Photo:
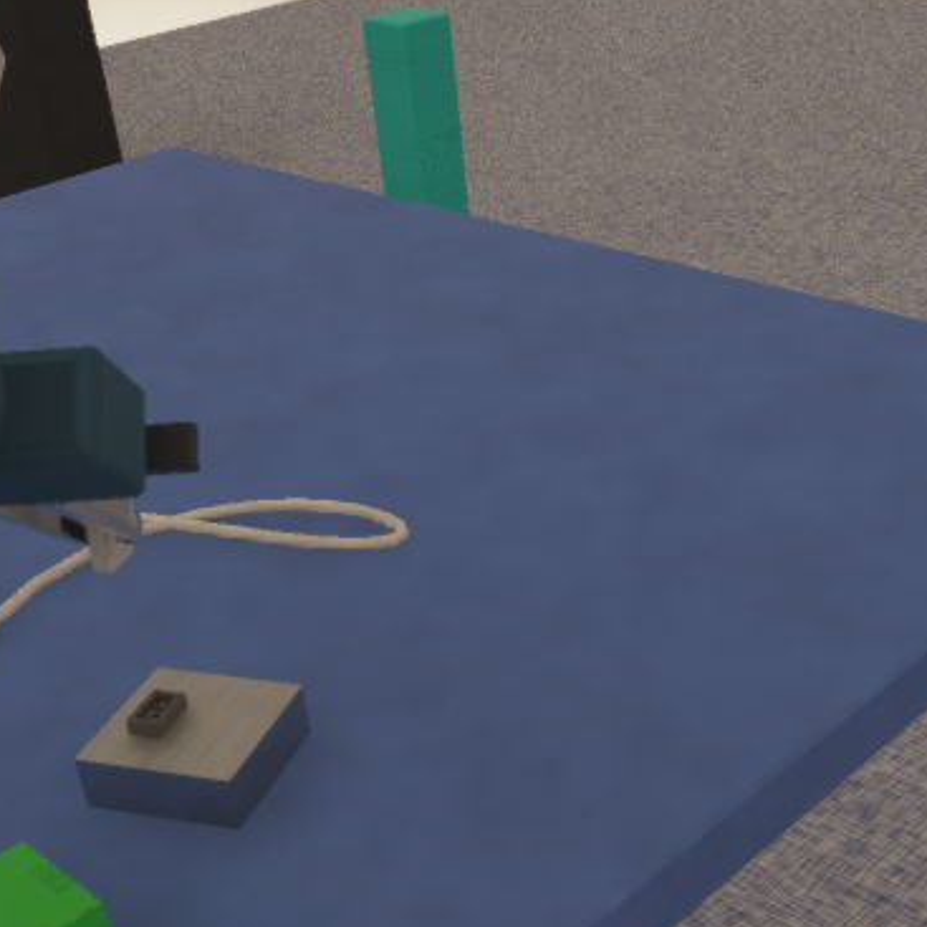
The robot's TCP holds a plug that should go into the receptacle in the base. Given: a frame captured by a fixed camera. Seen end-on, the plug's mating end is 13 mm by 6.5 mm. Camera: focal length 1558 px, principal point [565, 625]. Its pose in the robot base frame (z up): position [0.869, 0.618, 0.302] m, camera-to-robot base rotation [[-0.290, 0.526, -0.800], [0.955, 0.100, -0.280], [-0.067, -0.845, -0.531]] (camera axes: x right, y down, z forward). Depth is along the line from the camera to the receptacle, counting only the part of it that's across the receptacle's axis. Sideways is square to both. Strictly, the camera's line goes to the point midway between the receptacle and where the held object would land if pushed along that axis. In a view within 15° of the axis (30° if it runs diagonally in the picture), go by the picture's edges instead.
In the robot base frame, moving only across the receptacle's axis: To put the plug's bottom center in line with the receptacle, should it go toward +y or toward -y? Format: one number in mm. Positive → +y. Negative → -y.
-1
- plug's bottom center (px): [113, 561]

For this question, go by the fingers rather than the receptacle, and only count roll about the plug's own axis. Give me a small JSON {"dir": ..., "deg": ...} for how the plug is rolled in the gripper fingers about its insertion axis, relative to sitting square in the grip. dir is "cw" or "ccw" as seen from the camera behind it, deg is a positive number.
{"dir": "cw", "deg": 16.6}

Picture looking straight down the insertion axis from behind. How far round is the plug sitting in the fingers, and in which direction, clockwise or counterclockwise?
16.6° clockwise
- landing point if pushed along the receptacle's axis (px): [152, 714]
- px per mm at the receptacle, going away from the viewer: 1.7
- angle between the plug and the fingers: 45.5°

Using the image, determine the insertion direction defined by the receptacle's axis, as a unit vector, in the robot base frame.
[0.00, 0.00, -1.00]

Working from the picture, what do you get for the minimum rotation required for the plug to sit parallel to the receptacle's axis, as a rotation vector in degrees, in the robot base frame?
[5, -2, 0]
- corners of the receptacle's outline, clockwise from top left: [156, 693], [176, 695], [154, 720], [134, 717]
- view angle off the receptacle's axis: 57.4°

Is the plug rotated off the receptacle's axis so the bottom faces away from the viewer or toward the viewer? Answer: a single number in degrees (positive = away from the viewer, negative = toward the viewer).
4.5
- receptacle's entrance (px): [155, 706]

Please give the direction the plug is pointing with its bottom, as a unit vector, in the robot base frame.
[-0.03, -0.09, -1.00]
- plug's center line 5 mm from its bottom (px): [111, 546]
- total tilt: 5.6°
